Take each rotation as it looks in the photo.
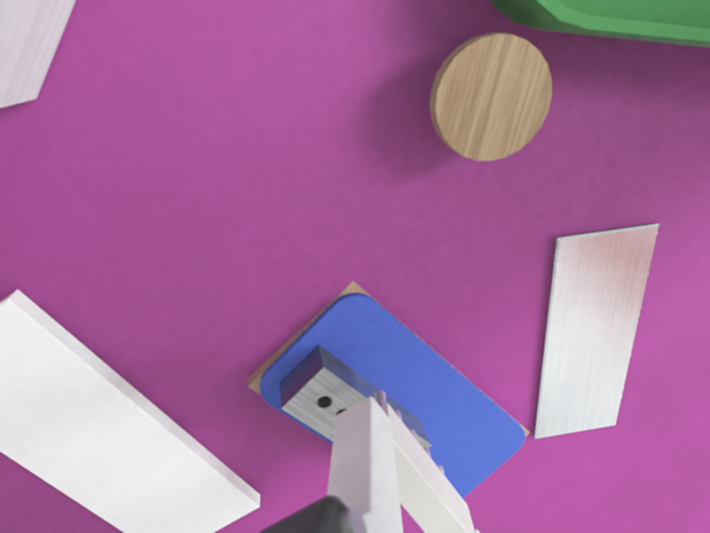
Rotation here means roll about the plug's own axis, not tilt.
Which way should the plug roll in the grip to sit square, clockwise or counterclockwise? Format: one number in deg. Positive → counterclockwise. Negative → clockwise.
0.0
